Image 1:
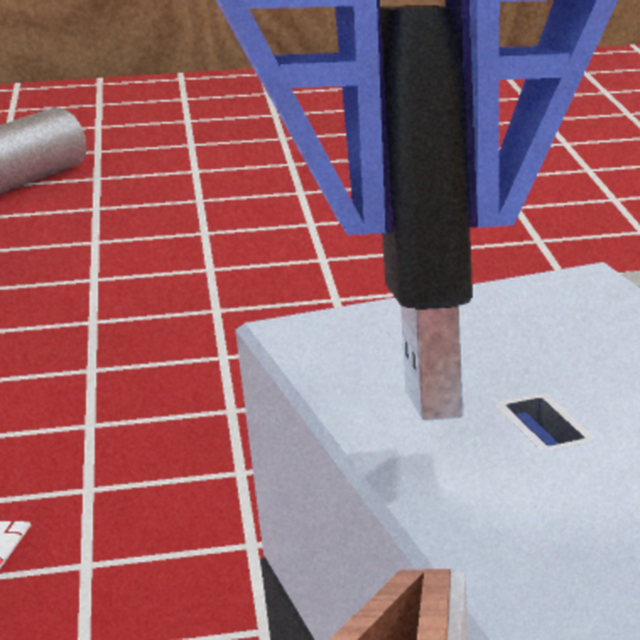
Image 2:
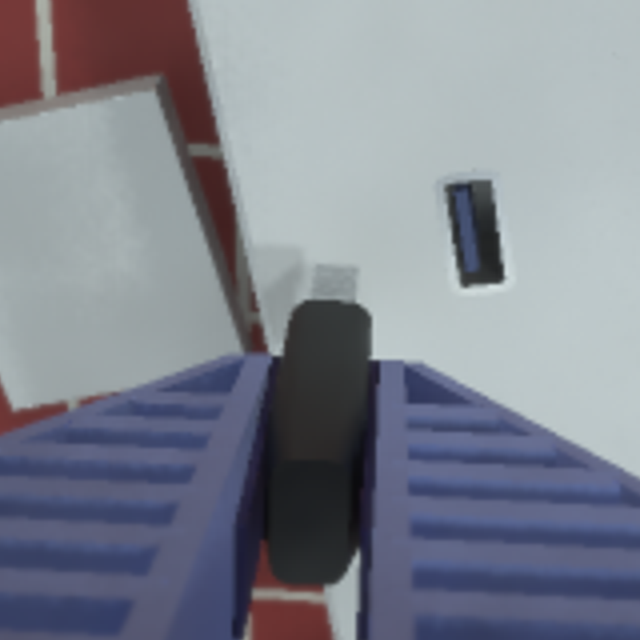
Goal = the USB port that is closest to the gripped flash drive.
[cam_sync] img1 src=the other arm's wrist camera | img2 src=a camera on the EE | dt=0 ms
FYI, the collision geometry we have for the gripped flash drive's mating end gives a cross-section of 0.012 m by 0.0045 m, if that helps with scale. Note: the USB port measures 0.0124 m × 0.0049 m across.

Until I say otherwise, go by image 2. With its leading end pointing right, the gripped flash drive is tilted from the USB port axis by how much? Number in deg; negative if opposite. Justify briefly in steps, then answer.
Leading end at (335, 319)
30 mm back along its center line: (317, 458)
If it were straight, that would be at (307, 508)
The difference has a component of 8.6 px right
At about 12.13 px/mm, that's 8.6 / 12.13 = 0.7 mm
Its back end leans asin(0.7 / 30) = 1° that way, so its leading end points left
Answer: -1

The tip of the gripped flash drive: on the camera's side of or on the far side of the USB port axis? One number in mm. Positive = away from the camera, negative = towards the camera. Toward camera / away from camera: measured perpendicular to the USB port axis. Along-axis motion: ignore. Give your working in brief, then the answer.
Image 2: leading end at (335, 319), USB port at (475, 234)
Image 1: leading end at (433, 405), USB port at (544, 421)
Let g be the gap along the axis, d the offset away from image 2's camera, and s the offset to the right in image 2
s ≈ -13.9 mm
In image 2 it looks 8.4 mm out along the axis: 0.47 g + 0.88 d + 0.09 s = 8.4
In image 1 it looks 1.8 mm out along the axis: 0.9 g - 0.42 d + 0.09 s = 1.8
Solving: g = 6.8 mm, d = 7.3 mm
Answer: 7.3

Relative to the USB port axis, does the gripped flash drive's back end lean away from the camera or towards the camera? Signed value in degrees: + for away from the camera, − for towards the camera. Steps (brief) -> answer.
Leading end at (335, 319)
30 mm back along its center line: (317, 458)
If it were straight, that would be at (307, 508)
The difference has a component of 47.1 px towards the camera
At about 9.73 px/mm, that's 47.1 / 9.73 = 4.8 mm
Its back end leans asin(4.8 / 30) = 9° that way, so its leading end points away from the camera
Answer: -9

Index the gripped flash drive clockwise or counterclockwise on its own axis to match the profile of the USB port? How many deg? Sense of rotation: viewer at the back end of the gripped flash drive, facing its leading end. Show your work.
Across its leading end, its midline runs from (313, 318) to (357, 320)
Matched to the USB port, that would run from (313, 322) to (357, 316)
So it's rolled about 11° clockwise
Answer: Counterclockwise, 11 deg
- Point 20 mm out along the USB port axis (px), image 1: (542, 255)
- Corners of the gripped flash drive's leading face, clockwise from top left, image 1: (405, 392), (444, 389), (464, 418), (422, 422)
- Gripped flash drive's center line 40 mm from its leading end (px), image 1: (413, 9)
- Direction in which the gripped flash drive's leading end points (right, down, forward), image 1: [0.02, 0.92, 0.40]
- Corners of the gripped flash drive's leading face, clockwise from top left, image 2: (315, 263), (359, 265), (355, 374), (312, 371)
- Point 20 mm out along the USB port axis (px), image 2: (478, 336)
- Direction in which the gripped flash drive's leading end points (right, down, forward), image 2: [0.03, -0.29, 0.96]
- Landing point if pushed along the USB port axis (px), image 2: (340, 285)
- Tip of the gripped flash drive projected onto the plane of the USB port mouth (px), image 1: (436, 462)

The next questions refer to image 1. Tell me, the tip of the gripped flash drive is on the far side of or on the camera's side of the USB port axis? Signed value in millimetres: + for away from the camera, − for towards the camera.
-9.7
